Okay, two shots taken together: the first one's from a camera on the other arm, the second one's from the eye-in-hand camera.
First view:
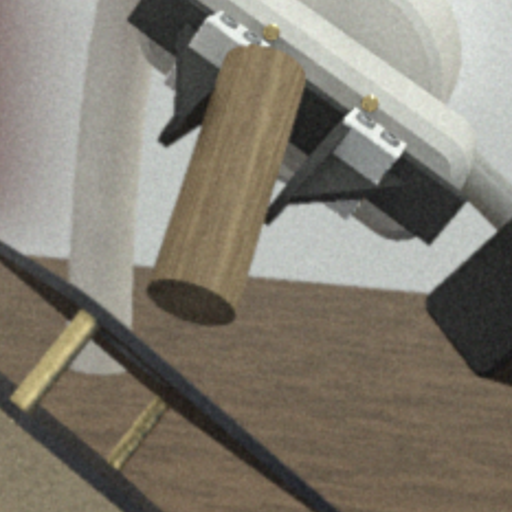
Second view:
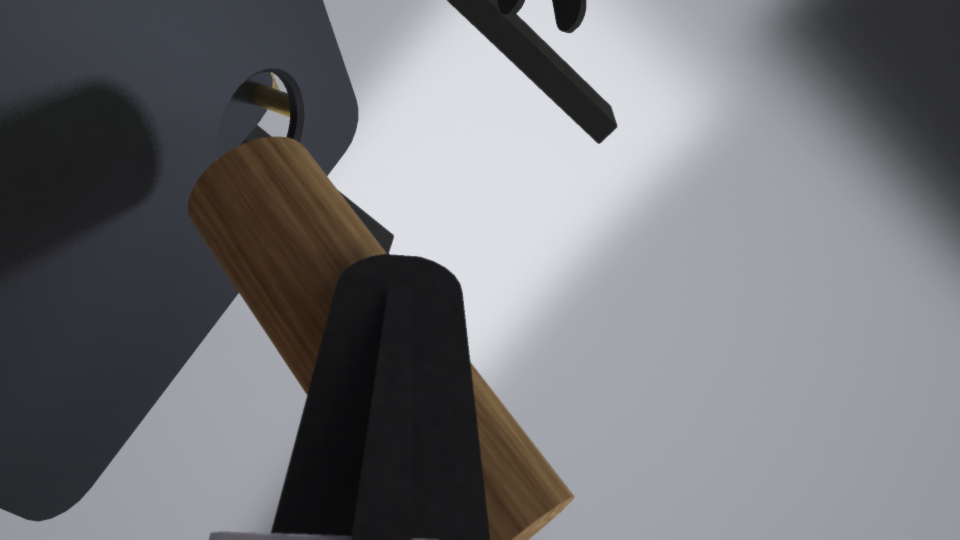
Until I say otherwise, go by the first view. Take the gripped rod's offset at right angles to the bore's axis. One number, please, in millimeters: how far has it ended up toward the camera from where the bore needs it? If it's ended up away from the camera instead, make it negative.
-21.4 mm

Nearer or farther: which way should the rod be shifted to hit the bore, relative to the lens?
Nearer

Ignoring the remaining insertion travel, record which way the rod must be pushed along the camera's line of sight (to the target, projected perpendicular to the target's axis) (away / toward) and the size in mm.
Toward, 21.4 mm

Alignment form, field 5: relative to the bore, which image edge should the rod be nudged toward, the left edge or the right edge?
Left edge

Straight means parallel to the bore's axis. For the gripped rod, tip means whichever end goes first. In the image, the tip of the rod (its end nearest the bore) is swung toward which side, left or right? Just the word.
right

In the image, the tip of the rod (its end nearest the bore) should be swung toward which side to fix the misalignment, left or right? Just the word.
left

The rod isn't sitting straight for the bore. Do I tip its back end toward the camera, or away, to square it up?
Toward

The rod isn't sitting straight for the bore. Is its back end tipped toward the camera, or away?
Away

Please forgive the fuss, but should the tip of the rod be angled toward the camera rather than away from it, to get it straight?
No
